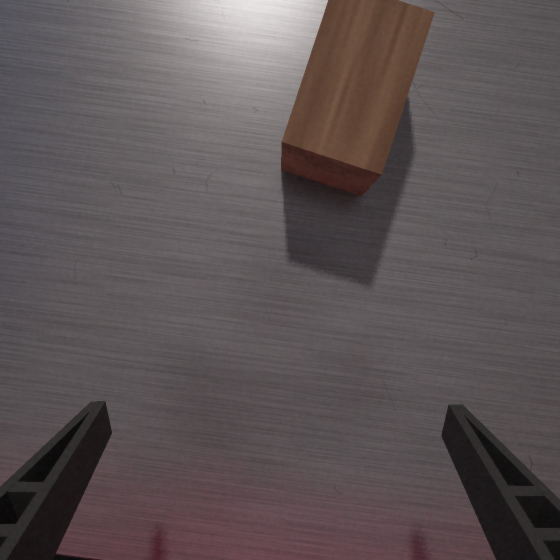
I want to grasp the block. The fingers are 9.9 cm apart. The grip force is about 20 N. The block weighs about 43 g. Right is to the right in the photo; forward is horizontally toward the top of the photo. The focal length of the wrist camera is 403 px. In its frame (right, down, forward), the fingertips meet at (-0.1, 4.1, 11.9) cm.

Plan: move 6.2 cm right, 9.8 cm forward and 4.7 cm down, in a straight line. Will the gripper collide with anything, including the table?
Yes

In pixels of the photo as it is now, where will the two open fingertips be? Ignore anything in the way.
(308, 143) and (546, 146)

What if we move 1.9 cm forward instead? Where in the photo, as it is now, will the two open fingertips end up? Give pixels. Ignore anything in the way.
(109, 352) and (444, 356)

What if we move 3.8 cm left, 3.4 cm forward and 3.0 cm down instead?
(40, 299) and (308, 301)

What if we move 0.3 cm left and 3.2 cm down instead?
(137, 389) and (402, 392)

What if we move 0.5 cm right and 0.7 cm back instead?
(125, 441) and (461, 443)
